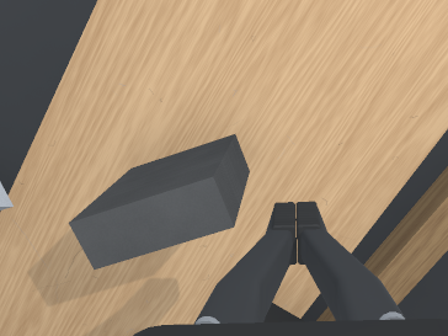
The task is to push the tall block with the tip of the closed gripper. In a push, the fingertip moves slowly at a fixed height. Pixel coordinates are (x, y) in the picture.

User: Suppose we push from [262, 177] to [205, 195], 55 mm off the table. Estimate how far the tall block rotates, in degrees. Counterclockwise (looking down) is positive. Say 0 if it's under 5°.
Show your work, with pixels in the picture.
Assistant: In the picture, it goes mostly left.
The center of mass is at [174, 193]. Projected to the push's height, it's at [162, 208].
The push's line passes through the center of mass.
Pushing left, through the center of mass, slides it with almost no turn.
Answer: 0
